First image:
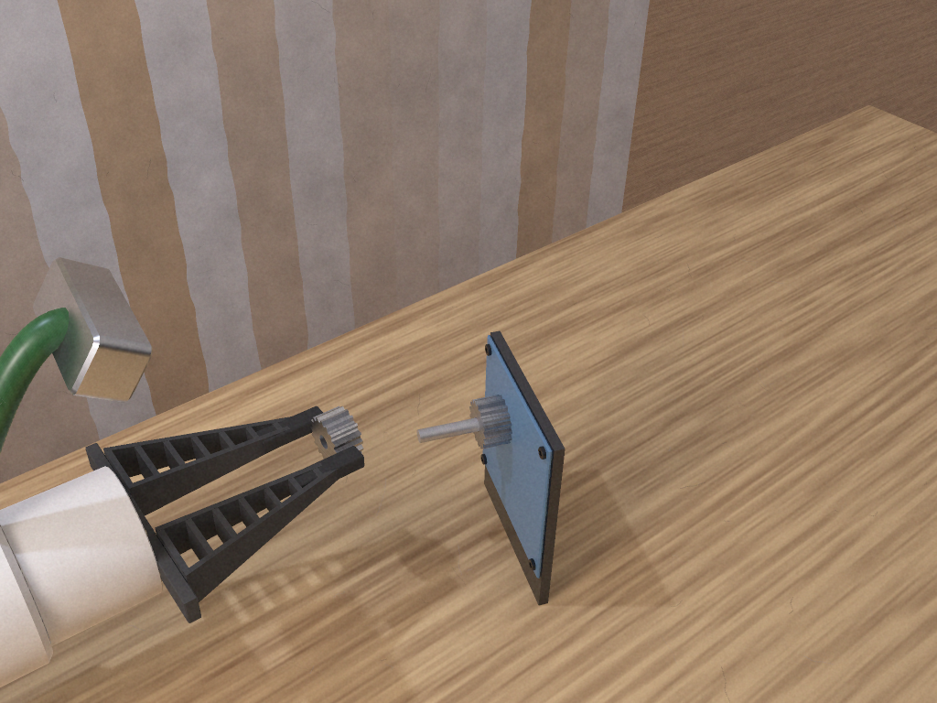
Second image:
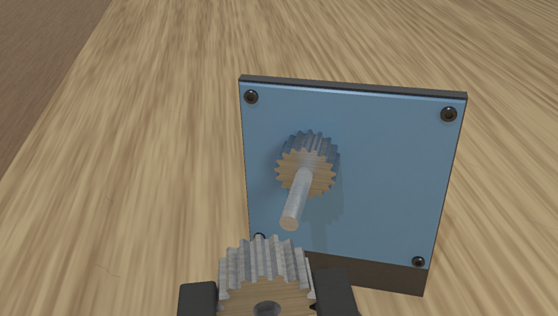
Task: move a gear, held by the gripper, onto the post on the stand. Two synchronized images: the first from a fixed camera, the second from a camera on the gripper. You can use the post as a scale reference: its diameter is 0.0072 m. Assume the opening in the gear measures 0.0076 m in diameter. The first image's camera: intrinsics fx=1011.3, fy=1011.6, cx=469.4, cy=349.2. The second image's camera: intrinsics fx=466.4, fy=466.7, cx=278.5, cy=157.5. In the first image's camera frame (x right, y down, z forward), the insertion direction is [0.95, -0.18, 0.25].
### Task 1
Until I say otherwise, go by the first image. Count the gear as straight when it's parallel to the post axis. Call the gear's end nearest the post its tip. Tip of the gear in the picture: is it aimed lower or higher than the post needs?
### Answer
higher
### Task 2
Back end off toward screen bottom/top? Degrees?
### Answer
Toward screen bottom, 12°
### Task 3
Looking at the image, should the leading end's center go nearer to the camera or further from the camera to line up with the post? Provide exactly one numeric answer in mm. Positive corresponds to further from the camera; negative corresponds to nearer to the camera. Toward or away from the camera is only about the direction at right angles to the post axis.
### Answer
10
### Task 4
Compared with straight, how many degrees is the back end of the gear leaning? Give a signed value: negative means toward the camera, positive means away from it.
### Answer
-14°
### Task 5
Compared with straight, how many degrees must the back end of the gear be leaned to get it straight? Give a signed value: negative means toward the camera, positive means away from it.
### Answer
+14°
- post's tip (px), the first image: x=418, y=436
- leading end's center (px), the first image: x=349, y=430
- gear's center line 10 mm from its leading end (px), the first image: x=332, y=438
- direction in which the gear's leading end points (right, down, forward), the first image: [0.80, -0.35, 0.48]
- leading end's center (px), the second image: x=263, y=268
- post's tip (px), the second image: x=288, y=223
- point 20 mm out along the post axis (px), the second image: x=275, y=263
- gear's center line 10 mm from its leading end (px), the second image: x=265, y=295
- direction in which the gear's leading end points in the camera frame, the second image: [-0.09, -0.54, 0.83]
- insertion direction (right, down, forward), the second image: [0.23, -0.55, 0.81]
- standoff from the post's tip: 36 mm
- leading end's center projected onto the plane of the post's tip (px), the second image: x=289, y=193
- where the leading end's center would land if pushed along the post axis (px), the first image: x=418, y=416
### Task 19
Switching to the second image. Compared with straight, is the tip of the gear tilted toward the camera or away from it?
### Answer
The tip is tilted 6° away from the camera.
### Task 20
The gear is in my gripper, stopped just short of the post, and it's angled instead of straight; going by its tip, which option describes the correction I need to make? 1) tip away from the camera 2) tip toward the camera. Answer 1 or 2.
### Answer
2
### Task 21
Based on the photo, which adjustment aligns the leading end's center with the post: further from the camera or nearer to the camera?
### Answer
further
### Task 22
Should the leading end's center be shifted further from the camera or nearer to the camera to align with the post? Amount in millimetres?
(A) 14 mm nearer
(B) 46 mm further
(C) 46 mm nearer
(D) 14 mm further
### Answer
D
